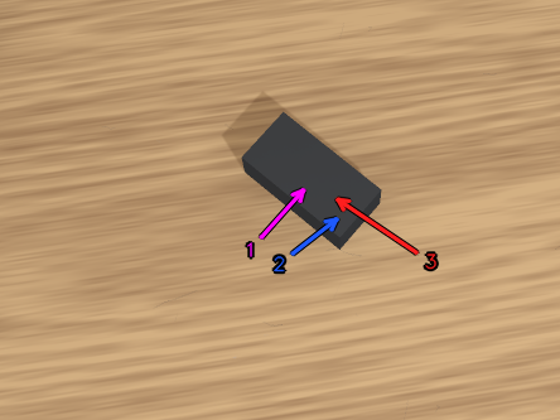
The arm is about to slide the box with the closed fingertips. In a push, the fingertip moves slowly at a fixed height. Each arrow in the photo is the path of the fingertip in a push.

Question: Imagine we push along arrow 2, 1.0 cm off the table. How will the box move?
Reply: It slides, and turns counterclockwise by about 30° (seen from above).
